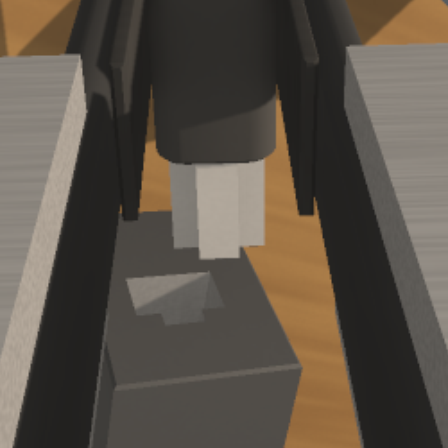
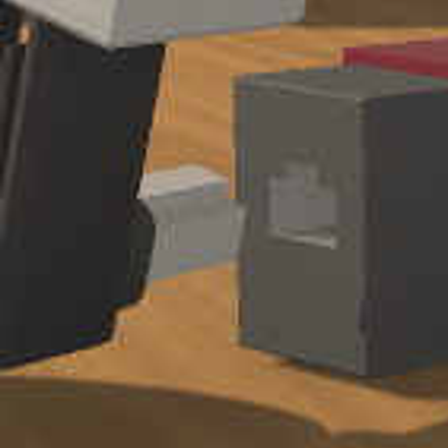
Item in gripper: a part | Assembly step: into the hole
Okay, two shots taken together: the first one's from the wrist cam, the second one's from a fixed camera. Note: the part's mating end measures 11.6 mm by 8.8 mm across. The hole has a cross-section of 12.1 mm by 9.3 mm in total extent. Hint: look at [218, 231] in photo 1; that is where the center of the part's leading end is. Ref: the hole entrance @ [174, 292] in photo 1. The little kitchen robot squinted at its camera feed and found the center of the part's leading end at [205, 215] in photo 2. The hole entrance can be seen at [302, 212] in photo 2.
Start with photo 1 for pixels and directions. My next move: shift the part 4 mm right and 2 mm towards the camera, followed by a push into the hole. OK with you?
Not yet. That move goes the wrong way. Tilt the part's rear end 9° right and 3° away from the camera, pivoting on its tip. Turn it 16° counterclockwise, as seen from its rear end. Move the part 4 mm left and 2 mm towards the camera. Then push it straight in.
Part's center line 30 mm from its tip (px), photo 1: [212, 27]
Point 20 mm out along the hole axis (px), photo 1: [193, 167]
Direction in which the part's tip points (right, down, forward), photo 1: [0.04, 0.90, 0.43]
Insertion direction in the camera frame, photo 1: [-0.13, 0.91, 0.40]
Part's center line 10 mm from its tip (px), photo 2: [139, 229]
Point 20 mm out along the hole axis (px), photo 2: [155, 235]
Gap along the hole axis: 10 mm
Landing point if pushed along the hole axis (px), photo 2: [276, 204]
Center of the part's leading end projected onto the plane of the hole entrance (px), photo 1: [208, 290]
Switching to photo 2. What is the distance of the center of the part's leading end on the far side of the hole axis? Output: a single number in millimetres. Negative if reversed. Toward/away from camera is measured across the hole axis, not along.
5
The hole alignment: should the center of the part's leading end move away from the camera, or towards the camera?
Towards
